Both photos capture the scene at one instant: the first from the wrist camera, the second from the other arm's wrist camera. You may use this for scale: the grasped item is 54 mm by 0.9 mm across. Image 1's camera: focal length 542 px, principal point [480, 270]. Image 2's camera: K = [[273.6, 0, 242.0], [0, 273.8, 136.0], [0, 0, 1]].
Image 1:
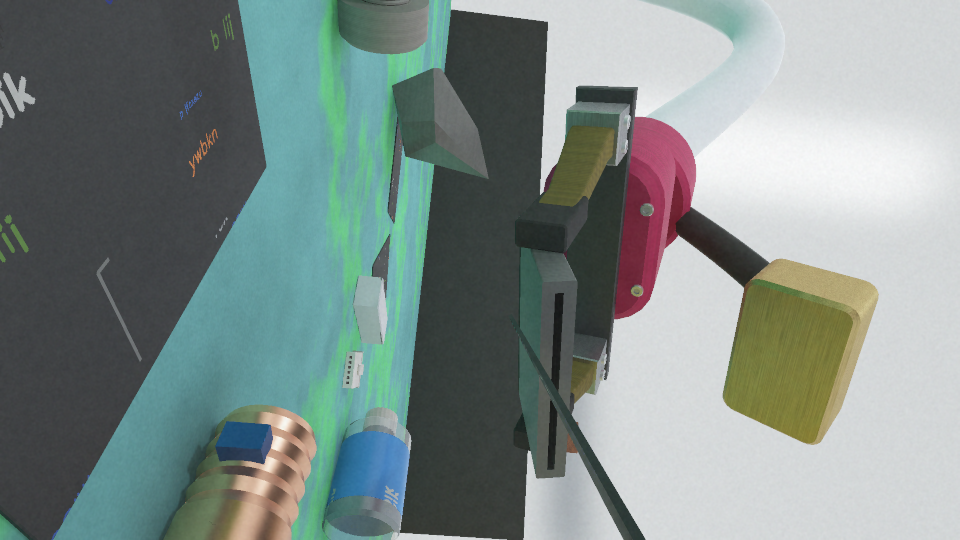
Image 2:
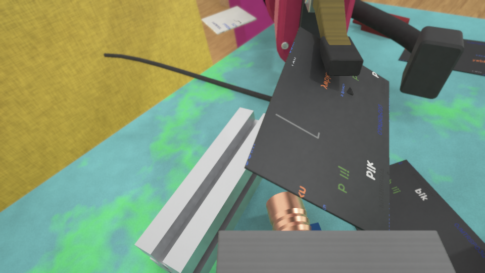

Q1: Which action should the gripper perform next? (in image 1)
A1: Tilt the grasped item's tail end 6° to the left and 17° away from the viewer, pivoting on its tip. Twist it 24° clockwise, as seen from its tail end. Then slide it straight in.
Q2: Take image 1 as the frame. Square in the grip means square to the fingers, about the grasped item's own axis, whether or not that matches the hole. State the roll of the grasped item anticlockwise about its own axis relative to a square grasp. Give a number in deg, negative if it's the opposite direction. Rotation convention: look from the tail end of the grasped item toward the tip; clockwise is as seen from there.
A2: 27
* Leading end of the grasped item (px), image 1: [560, 413]
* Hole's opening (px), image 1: [554, 389]
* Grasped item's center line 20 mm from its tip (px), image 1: [582, 454]
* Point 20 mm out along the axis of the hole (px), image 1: [572, 448]
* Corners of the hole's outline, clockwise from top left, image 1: [555, 294], [563, 294], [554, 468], [547, 469]
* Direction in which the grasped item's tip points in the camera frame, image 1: [-0.07, -0.14, 0.99]
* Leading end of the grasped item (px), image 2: [319, 207]
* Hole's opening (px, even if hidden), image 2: [324, 236]
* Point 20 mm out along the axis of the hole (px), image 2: [313, 177]
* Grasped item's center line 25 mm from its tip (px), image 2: [329, 147]
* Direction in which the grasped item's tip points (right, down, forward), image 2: [-0.32, 0.74, -0.60]
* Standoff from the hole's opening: 0.92 cm
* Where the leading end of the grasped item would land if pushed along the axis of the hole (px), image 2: [324, 236]
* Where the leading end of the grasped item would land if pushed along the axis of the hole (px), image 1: [553, 388]
